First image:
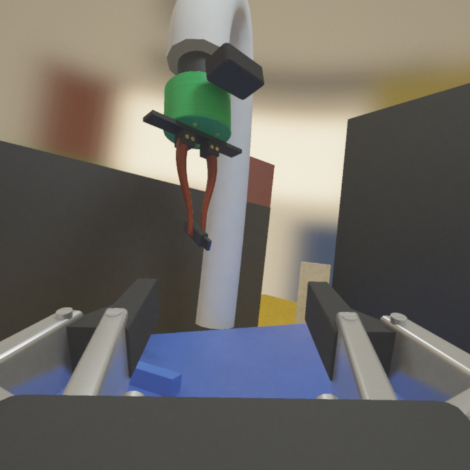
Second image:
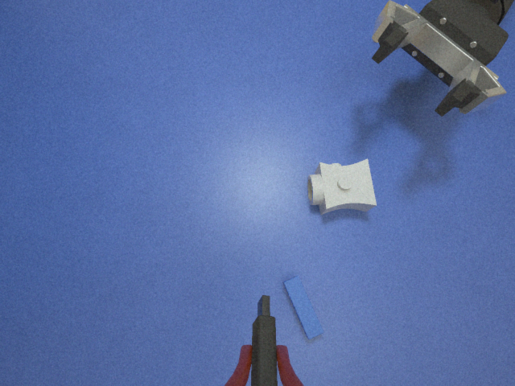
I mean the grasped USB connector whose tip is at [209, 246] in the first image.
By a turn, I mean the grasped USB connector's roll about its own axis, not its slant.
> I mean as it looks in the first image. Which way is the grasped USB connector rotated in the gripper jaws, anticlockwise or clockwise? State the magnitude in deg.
15° anticlockwise
